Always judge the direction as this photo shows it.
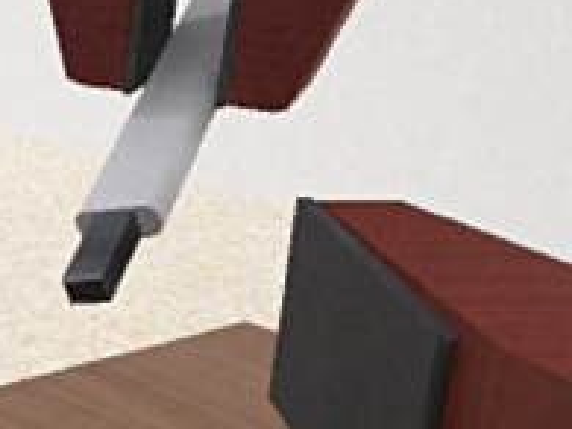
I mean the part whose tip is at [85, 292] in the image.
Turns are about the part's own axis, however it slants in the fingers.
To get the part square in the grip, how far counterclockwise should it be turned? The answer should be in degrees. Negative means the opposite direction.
-19
